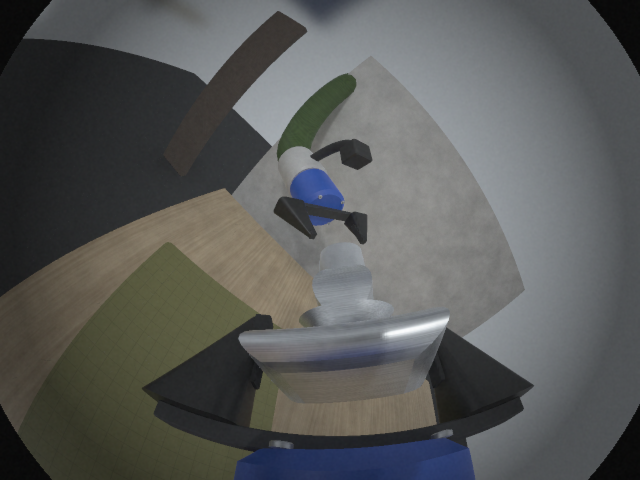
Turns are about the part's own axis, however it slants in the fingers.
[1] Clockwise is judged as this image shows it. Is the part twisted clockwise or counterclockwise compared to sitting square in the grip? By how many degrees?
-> Counterclockwise, 13 degrees

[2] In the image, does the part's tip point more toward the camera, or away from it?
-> Away

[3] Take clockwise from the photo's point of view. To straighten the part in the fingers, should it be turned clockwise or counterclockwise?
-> Clockwise

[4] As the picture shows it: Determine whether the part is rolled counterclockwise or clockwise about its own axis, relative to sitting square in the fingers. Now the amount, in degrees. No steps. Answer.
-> Counterclockwise, 13 degrees
